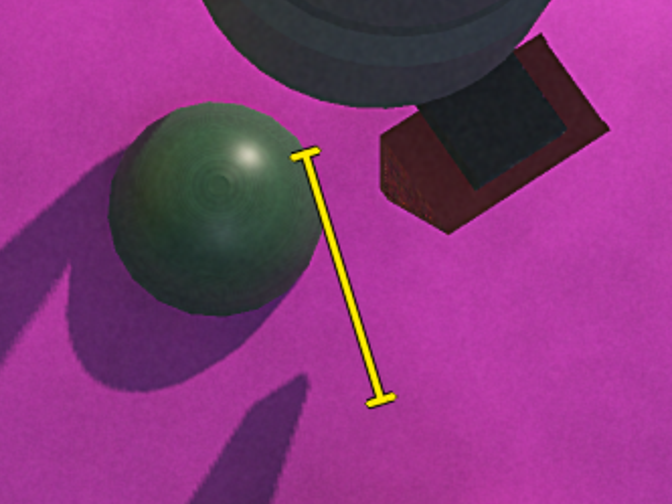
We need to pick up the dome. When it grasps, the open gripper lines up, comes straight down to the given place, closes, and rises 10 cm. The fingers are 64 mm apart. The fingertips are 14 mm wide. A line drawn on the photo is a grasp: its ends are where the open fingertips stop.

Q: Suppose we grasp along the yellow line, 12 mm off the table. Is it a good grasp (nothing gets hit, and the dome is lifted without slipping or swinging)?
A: No
